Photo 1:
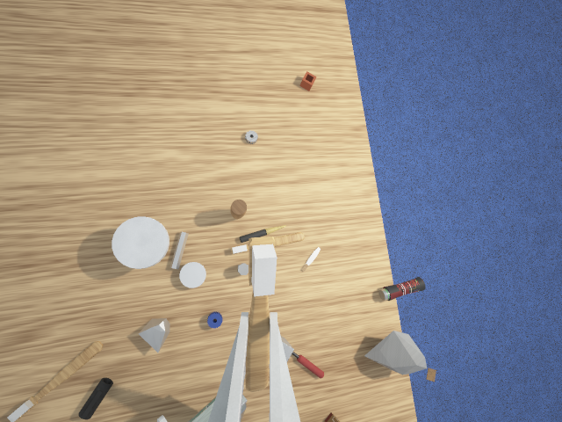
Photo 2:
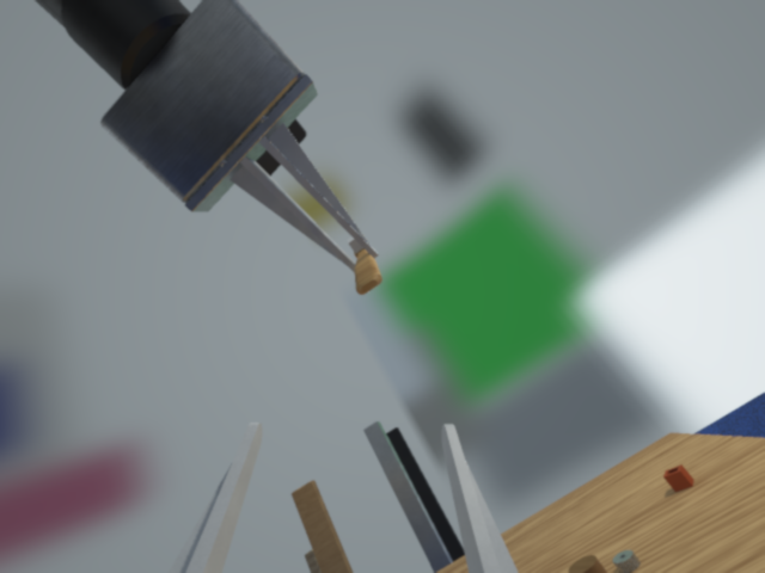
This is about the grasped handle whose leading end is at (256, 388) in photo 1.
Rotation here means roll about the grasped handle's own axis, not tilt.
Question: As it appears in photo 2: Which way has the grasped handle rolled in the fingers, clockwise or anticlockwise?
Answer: clockwise
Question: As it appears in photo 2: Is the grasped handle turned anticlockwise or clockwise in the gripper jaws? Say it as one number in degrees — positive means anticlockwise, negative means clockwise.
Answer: -10
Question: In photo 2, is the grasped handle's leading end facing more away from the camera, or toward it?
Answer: toward
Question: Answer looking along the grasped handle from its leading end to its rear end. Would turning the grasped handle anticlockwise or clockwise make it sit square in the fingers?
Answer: anticlockwise
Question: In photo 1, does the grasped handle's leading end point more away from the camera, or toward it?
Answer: away
